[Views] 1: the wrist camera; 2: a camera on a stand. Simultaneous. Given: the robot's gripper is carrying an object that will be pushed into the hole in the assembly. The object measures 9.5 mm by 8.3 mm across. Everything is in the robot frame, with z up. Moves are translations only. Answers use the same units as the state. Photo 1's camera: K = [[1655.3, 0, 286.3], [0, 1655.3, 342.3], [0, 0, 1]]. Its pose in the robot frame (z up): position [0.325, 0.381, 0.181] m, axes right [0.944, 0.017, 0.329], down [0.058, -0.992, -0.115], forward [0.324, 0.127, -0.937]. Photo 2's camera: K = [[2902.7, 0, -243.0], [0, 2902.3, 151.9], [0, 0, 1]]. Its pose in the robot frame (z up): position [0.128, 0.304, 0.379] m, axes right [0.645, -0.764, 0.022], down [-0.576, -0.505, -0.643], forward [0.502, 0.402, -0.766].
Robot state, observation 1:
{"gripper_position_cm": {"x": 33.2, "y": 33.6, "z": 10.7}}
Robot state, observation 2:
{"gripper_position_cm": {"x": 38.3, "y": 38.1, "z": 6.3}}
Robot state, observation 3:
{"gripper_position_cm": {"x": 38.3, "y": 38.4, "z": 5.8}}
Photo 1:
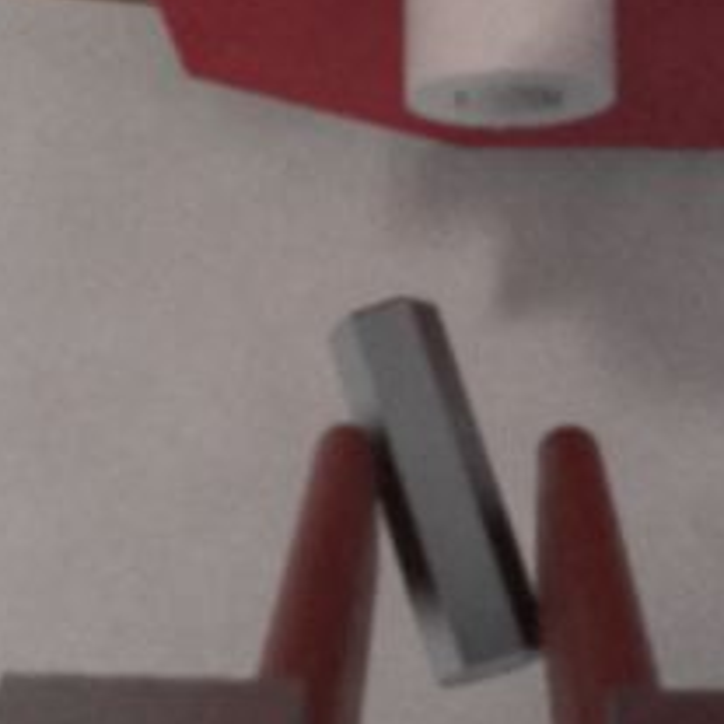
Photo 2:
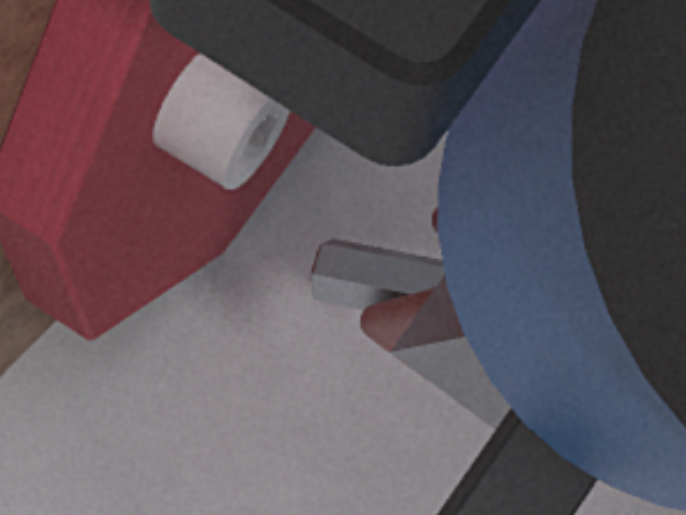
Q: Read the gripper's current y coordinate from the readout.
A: 38.4

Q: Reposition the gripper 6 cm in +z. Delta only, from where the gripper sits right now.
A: {"x": 0.0, "y": 0.0, "z": 6.0}
